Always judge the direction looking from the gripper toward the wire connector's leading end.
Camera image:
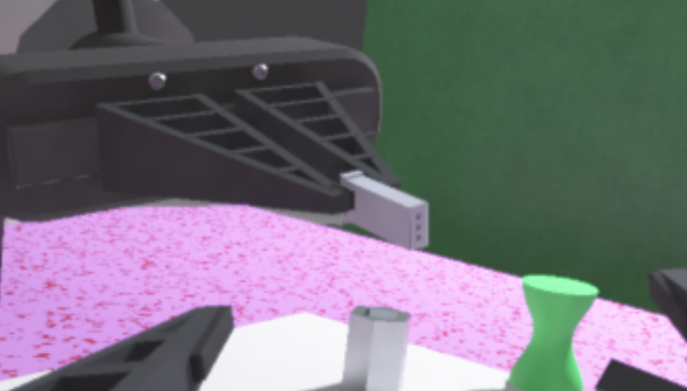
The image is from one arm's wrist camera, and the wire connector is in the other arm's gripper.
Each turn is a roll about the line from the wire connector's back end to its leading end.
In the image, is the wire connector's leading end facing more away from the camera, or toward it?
Toward
